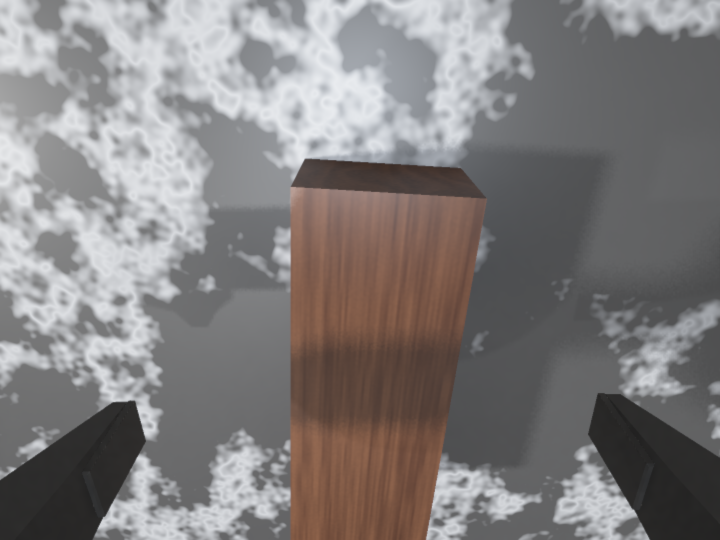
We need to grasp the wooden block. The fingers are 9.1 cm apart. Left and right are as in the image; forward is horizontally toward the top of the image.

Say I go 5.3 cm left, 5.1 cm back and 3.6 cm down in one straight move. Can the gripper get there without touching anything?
No.
